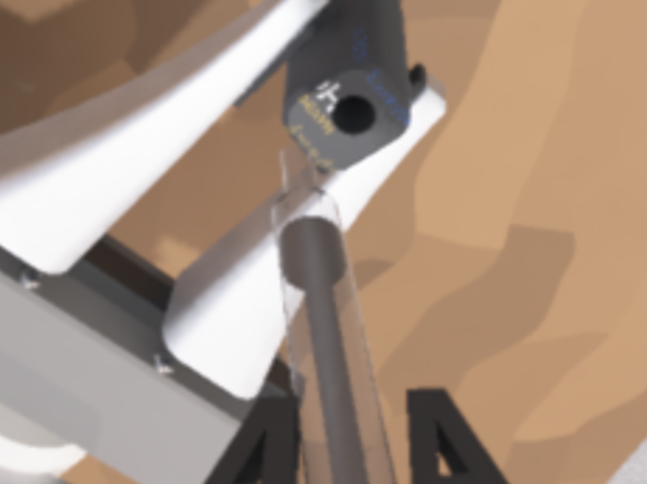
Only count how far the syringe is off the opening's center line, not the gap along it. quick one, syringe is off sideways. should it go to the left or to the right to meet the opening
to the right
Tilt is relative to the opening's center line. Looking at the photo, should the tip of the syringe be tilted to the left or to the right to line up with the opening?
To the right.
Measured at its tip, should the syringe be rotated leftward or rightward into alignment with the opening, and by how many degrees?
Rightward, 8°
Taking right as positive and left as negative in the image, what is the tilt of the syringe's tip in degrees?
-8°
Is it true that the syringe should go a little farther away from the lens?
Yes
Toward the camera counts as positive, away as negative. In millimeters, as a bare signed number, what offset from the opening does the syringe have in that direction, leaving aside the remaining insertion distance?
4
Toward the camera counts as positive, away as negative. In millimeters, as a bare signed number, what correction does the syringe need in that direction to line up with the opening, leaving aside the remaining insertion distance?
-4
